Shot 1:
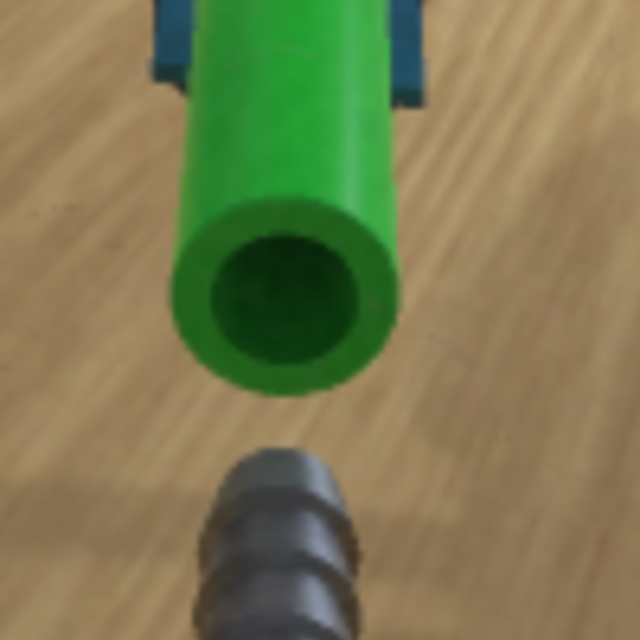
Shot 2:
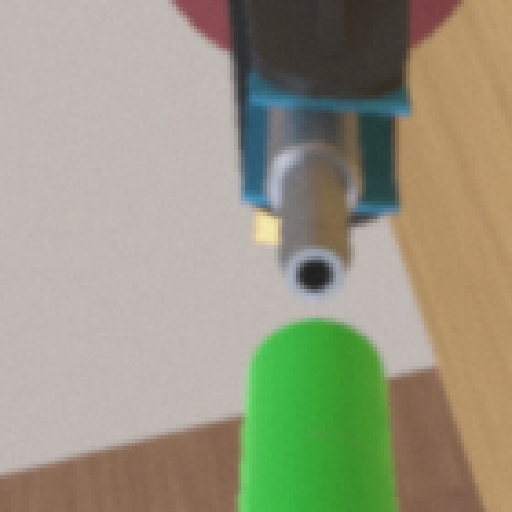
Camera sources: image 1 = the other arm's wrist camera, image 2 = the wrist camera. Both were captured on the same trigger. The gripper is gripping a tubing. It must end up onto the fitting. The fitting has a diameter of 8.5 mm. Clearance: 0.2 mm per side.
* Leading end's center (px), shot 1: (284, 299)
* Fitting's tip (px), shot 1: (279, 500)
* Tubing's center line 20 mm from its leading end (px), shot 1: (288, 132)
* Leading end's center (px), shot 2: (316, 378)
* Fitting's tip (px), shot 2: (315, 275)
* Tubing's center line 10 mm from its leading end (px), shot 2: (317, 442)
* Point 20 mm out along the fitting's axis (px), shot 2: (316, 382)
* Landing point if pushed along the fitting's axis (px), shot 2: (315, 275)
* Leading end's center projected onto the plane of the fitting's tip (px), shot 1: (279, 500)
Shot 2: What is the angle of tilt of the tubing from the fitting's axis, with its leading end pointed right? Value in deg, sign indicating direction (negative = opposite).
0
